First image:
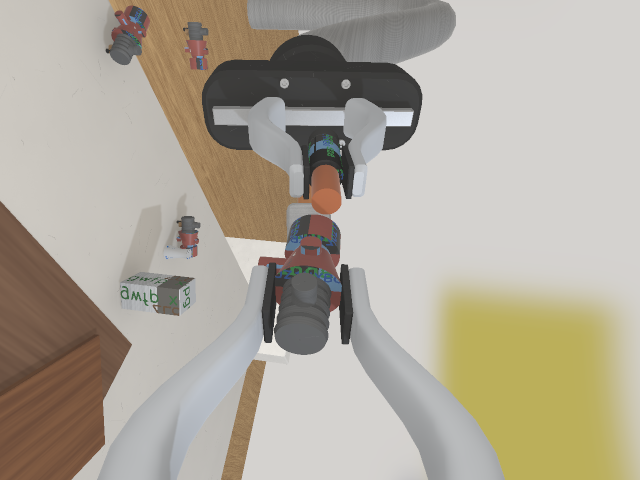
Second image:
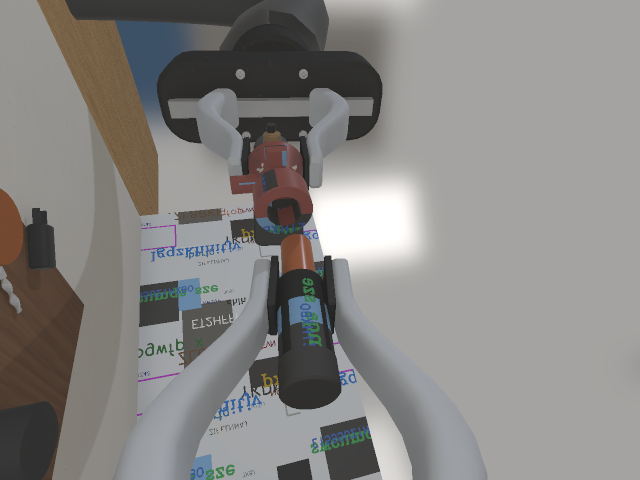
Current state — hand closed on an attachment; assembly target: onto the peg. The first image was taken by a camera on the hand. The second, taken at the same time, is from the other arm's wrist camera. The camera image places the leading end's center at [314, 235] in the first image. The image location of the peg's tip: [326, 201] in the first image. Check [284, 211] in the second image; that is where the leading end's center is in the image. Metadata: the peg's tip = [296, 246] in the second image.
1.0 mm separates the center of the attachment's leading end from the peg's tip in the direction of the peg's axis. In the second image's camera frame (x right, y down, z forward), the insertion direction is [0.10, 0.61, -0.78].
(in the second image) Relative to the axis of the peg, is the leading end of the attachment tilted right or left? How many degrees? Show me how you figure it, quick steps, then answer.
Leading end at [284, 211]
30 mm back along its center line: [275, 168]
If it were straight, that would be at [281, 170]
The difference has a component of 6.1 px left
At about 2.47 px/mm, that's 6.1 / 2.47 = 2.5 mm
Its tail end leans asin(2.5 / 30) = 5° that way, so its leading end points right
Answer: 5° right
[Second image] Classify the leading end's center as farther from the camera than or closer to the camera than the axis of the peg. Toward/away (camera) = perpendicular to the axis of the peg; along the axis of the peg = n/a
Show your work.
Leading end at [284, 211], peg at [296, 246]
Gap along the axis ≈ 1.0 mm
Pushed straight on, it lands at [284, 213]
Its miss has a component of 33.5 px closer to the camera
Scale that way ≈ 2.26 px/mm
Offset = 33.5 / 2.26 = 14.8 mm
Answer: closer
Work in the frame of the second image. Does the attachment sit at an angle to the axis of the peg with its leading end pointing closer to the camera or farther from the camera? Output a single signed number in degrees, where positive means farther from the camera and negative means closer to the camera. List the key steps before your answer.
Leading end at [284, 211]
30 mm back along its center line: [275, 168]
If it were straight, that would be at [281, 170]
The difference has a component of 2.3 px closer to the camera
At about 2.23 px/mm, that's 2.3 / 2.23 = 1.0 mm
Its tail end leans asin(1.0 / 30) = 2° that way, so its leading end points farther from the camera
Answer: 2
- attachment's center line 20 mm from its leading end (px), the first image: [310, 270]
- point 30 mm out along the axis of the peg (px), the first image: [328, 253]
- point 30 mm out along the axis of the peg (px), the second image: [291, 202]
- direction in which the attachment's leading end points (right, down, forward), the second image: [0.18, 0.63, -0.75]
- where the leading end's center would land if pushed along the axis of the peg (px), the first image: [314, 233]
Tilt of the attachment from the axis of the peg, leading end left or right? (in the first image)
right
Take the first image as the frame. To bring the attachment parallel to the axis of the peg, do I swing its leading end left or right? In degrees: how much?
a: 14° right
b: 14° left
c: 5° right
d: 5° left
d
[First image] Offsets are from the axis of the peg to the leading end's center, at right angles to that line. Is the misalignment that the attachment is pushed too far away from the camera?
Yes
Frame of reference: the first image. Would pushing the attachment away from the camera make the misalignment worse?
Yes
